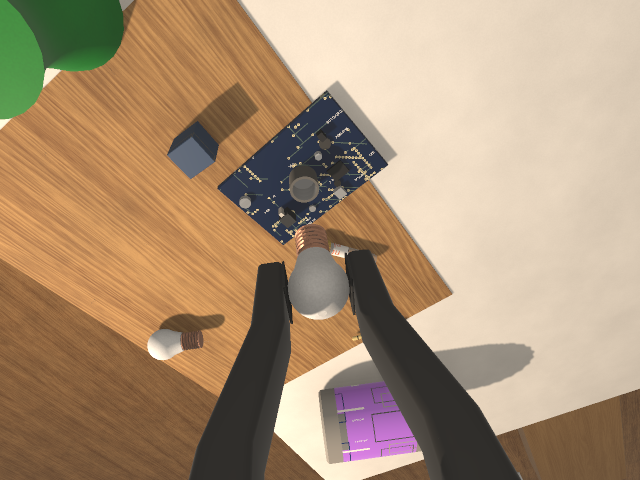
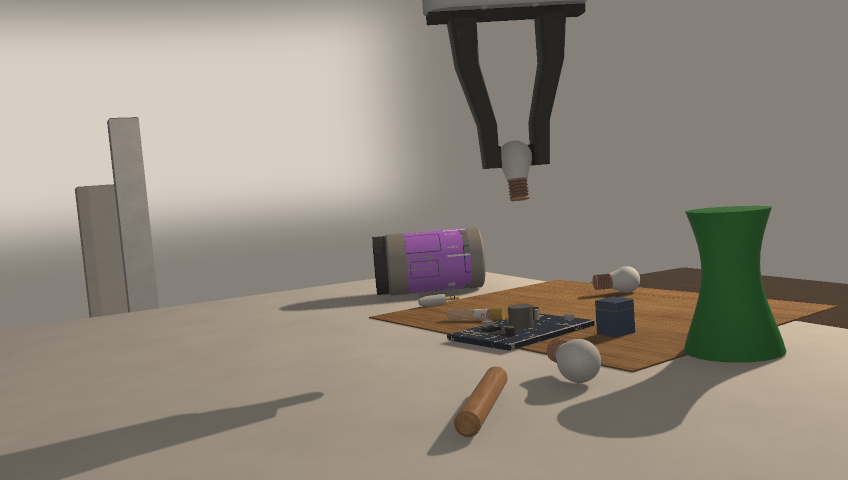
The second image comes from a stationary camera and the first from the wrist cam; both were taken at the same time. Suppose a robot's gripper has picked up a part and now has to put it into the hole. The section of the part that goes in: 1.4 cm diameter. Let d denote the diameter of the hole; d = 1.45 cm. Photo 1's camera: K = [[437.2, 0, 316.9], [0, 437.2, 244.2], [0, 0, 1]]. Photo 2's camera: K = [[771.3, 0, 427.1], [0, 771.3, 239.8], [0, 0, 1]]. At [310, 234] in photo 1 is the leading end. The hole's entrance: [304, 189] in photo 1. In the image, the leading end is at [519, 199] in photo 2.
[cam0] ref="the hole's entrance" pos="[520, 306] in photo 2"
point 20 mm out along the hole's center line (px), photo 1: [306, 207]
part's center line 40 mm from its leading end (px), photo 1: [322, 311]
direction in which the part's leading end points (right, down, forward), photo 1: [-0.12, -0.72, 0.69]
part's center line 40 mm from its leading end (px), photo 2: [513, 142]
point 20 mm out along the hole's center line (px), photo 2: [518, 278]
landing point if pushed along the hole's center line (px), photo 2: [527, 311]
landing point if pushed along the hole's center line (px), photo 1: [299, 157]
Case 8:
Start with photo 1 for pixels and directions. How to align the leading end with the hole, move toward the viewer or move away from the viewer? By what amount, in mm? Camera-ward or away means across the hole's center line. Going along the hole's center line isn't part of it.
away, 21.0 mm
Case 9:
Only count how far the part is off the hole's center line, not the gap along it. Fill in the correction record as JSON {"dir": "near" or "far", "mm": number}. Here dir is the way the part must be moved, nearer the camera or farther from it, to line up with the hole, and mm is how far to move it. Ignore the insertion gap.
{"dir": "far", "mm": 21.0}
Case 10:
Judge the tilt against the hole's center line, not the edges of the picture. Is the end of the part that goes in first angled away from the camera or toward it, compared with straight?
toward
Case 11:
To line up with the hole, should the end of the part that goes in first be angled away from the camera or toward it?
away
